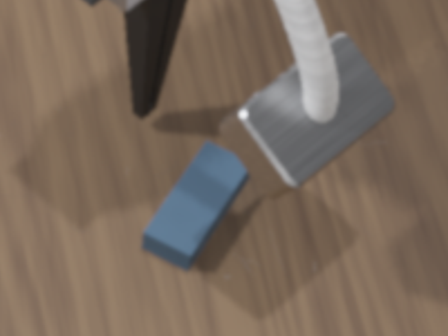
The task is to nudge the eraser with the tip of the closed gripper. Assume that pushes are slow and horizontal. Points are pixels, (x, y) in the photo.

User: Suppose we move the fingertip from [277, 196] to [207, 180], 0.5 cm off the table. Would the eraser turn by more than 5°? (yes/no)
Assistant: yes
